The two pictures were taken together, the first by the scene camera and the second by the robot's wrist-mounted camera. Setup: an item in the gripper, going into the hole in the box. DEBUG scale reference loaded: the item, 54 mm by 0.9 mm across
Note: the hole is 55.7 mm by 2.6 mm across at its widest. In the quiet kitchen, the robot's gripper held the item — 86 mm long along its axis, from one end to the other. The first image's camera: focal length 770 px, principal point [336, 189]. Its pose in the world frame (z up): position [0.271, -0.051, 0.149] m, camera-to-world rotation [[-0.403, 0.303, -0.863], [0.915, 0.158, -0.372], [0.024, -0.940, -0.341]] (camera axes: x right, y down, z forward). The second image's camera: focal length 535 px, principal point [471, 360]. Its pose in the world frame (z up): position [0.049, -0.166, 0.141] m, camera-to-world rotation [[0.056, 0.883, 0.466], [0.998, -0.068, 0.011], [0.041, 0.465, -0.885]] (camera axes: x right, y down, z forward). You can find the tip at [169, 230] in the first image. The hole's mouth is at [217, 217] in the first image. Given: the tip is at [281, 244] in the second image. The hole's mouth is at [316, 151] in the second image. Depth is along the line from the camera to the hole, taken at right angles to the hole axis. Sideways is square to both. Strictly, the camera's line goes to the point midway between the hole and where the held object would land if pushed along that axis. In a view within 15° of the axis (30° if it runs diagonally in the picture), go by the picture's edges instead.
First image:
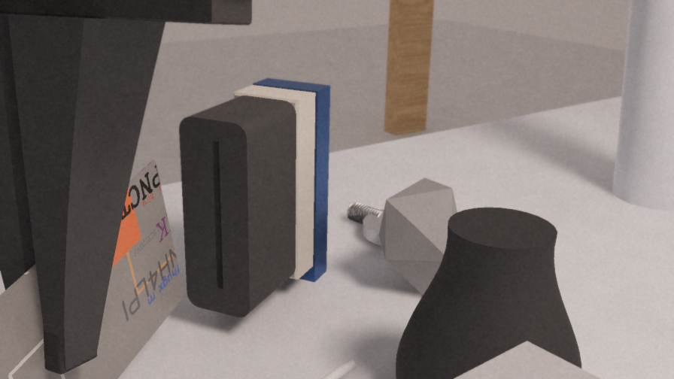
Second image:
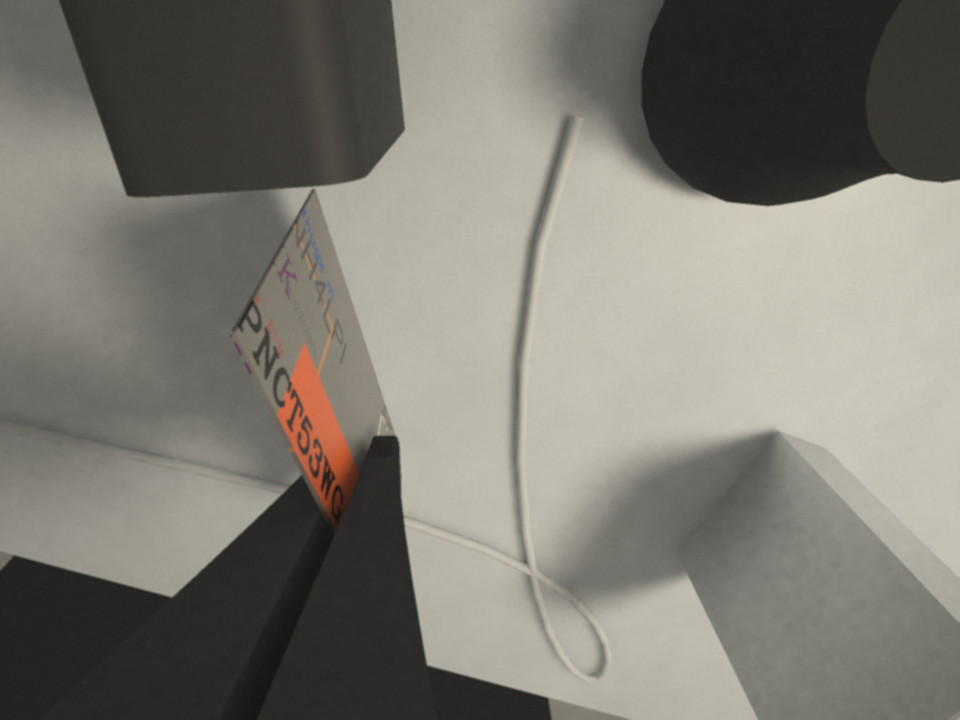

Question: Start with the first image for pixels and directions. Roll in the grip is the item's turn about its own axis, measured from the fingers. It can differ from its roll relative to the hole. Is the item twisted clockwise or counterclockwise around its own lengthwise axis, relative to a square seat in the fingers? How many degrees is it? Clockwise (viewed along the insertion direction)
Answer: clockwise, 1°

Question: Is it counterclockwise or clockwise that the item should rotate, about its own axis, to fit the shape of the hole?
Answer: clockwise

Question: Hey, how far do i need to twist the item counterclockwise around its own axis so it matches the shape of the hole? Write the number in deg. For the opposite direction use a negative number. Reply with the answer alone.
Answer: -2

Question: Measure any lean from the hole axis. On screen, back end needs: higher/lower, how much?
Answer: Higher, 12°

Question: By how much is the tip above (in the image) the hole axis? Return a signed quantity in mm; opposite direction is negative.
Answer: 4.6

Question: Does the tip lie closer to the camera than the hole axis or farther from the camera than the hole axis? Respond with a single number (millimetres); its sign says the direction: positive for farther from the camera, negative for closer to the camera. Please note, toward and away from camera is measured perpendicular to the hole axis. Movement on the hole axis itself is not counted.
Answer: 8.4

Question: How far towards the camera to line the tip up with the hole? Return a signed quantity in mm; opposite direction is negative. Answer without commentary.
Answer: 8.4
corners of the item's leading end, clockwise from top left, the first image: [153, 163], [156, 164], [184, 291], [182, 291]
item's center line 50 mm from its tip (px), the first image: [83, 323]
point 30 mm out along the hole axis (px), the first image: [167, 249]
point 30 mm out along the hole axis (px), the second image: [346, 319]
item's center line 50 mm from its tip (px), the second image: [356, 436]
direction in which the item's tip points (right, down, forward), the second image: [-0.13, -0.77, -0.62]
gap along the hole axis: 15.2 mm
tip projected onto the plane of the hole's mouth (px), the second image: [261, 154]
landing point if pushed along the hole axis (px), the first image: [195, 215]

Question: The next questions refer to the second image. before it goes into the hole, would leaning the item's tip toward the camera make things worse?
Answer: yes
